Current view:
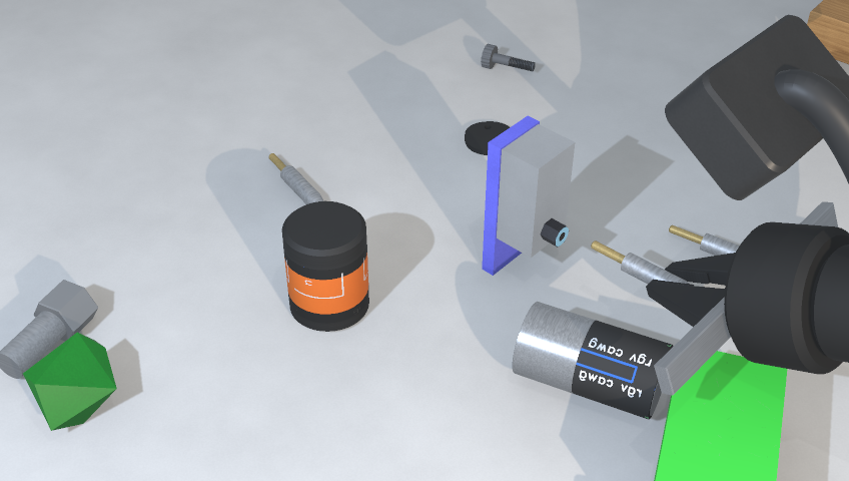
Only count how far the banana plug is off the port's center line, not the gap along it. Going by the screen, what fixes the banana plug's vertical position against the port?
Bring it lower
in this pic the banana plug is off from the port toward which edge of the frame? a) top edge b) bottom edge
a
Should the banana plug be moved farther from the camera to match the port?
Yes
